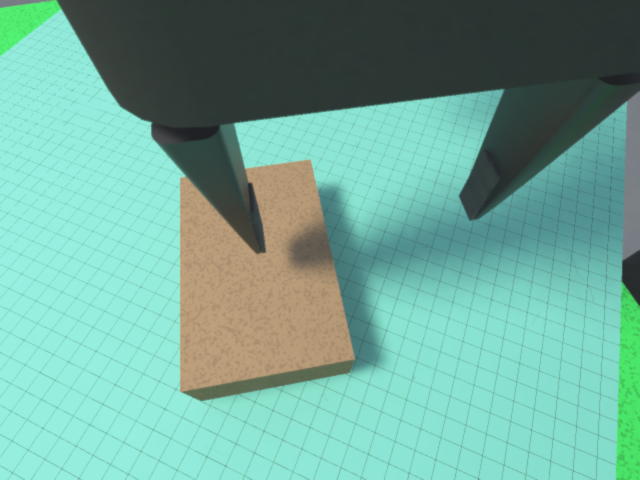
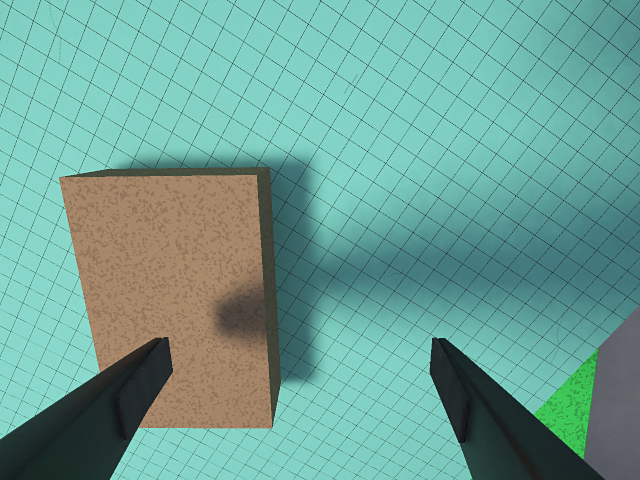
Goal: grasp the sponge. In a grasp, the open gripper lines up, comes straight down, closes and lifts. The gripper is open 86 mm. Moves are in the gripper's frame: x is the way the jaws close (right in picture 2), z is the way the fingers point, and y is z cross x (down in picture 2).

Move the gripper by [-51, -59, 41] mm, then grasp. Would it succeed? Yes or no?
Yes

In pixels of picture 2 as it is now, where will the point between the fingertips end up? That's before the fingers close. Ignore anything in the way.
[174, 163]

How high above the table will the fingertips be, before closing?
9 mm
